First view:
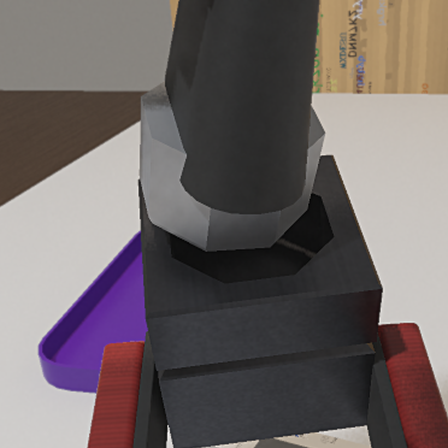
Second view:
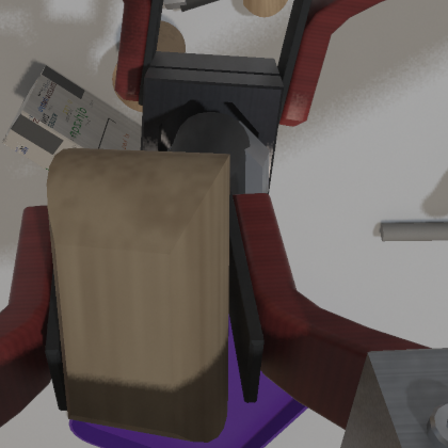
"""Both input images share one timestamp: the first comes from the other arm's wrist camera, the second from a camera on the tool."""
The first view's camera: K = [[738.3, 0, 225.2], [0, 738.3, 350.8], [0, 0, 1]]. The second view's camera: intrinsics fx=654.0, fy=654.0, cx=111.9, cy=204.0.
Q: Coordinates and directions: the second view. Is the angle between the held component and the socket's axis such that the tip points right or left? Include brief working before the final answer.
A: Tip at (219, 166)
50 mm back along its center line: (130, 316)
If it were straight, that would be at (216, 348)
The difference has a component of 87.1 px left
At about 10.14 px/mm, that's 87.1 / 10.14 = 8.6 mm
Its back end leans asin(8.6 / 50) = 10° that way, so its tip points right
=> Right

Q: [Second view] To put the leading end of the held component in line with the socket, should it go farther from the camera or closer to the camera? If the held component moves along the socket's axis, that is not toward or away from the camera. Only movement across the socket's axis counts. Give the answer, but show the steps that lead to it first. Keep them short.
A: The second view: tip at (219, 166), socket at (206, 148)
The first view: tip at (221, 199), socket at (248, 225)
Let g be the gap along the axis, d the offset away from the second view's camera, and s the offset to the right in the second view
s ≈ 2.3 mm
In the second view it looks 2.9 mm out along the axis: 0.33 g + 0.94 d - 0.03 s = 2.9
In the first view it looks 2.9 mm out along the axis: 0.78 g + 0.62 d - 0.09 s = 2.9
Solving: g = 2.0 mm, d = 2.4 mm
=> Closer

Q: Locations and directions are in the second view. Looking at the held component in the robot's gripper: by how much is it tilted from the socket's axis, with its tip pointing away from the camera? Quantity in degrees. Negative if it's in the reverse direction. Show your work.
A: Tip at (219, 166)
50 mm back along its center line: (130, 316)
If it were straight, that would be at (216, 348)
The difference has a component of 21.1 px closer to the camera
At about 8.39 px/mm, that's 21.1 / 8.39 = 2.5 mm
Its back end leans asin(2.5 / 50) = 3° that way, so its tip points farther from the camera
=> +3

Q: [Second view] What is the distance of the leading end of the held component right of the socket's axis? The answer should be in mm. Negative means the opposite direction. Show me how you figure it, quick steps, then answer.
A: Tip at (219, 166), socket at (206, 148)
Gap along the axis ≈ 2.1 mm
Pushed straight in, it lands at (219, 162)
Its miss has a component of 13.5 px right
Scale that way ≈ 5.97 px/mm
Offset = 13.5 / 5.97 = 2.3 mm
=> +2.3
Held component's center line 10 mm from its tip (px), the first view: (233, 113)
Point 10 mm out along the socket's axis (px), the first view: (243, 141)
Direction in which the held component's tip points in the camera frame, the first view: [-0.11, 0.65, 0.76]
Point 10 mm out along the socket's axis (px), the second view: (205, 170)
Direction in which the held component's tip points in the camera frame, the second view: [0.32, -0.35, 0.88]
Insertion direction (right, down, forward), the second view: [0.15, -0.41, 0.90]
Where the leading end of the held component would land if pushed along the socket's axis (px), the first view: (223, 215)
